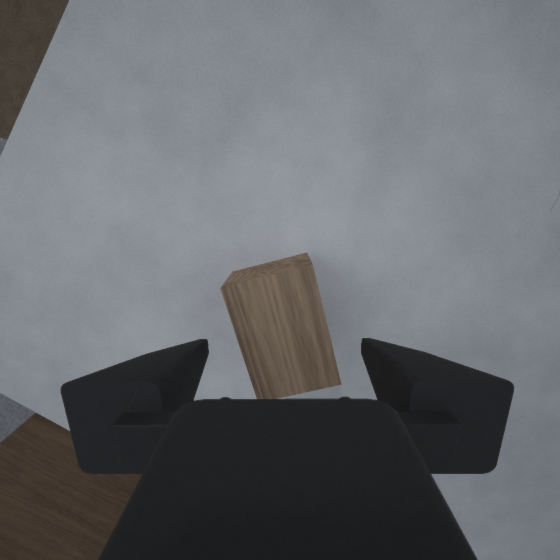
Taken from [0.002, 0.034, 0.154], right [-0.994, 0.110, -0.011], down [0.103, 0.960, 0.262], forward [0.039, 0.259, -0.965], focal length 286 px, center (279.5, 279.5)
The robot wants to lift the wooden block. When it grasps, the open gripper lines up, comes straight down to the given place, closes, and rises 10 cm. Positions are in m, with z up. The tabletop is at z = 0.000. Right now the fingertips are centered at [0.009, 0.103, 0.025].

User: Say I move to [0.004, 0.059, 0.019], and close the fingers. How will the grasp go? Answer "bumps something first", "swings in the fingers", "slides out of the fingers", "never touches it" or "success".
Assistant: slides out of the fingers

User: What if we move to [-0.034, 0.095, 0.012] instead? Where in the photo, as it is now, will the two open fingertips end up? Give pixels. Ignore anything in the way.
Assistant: [291, 313] and [435, 312]

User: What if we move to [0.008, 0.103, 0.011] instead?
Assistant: [216, 333] and [355, 332]

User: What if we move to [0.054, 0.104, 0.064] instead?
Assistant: [66, 410] and [267, 409]

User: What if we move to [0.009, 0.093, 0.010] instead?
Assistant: [212, 315] and [352, 314]

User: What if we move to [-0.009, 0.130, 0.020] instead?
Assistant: [251, 383] and [393, 383]

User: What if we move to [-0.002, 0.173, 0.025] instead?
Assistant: [248, 456] and [384, 456]
